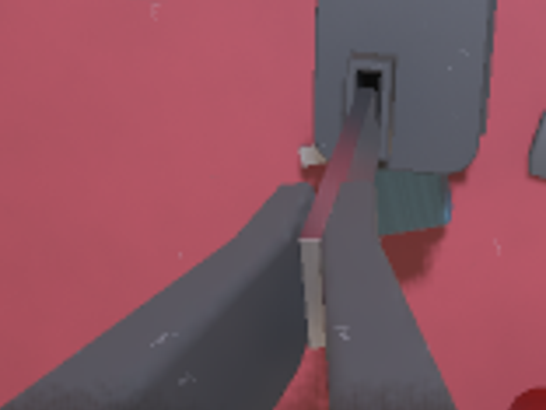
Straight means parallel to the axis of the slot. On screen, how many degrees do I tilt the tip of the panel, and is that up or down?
4°, down
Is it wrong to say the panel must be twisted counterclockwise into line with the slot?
Yes
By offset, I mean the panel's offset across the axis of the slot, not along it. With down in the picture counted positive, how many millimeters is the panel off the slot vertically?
1.8 mm
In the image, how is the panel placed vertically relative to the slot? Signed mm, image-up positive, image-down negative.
-1.8 mm
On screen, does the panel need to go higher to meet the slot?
Yes
